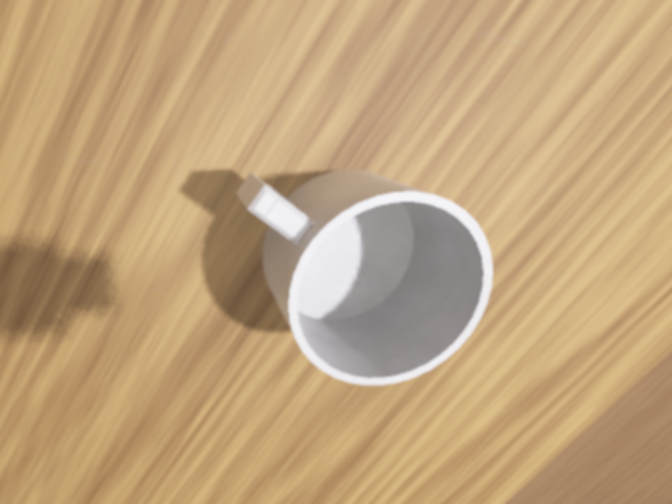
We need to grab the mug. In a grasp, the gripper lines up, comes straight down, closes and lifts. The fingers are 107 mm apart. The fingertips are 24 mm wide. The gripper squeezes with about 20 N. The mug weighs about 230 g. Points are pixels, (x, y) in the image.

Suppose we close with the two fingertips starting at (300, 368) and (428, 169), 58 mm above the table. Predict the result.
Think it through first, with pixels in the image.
Way in: clear.
The fingers overlap it by 24 mm from their tips.
Width at the pads: 87 mm
Once gripped, the pads press on it about 5° from head-on.
Weight: about 230 g
Center of mass: (348, 260), 1 mm horizontally from the middle of where it's gripped
The pads can hold that.
Answer: It's held firmly, and lifts cleanly.
